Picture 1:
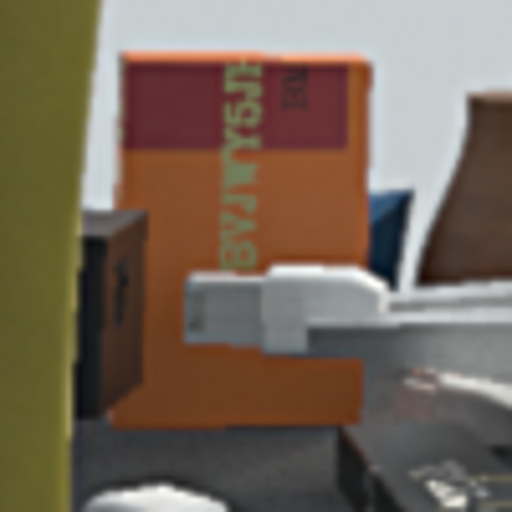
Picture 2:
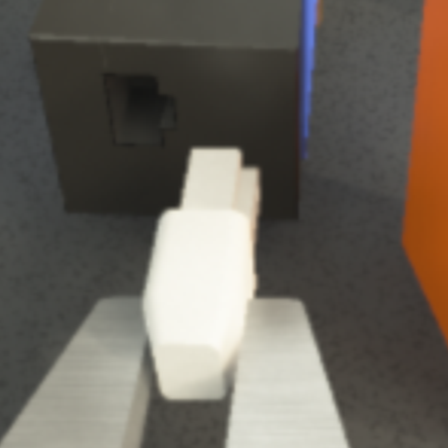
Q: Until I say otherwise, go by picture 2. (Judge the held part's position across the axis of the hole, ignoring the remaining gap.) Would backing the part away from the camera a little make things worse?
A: Yes
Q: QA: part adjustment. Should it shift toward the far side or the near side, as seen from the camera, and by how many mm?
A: Near side, 1.1 mm
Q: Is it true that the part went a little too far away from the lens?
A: Yes
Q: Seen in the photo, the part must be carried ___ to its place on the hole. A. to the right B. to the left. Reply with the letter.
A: B
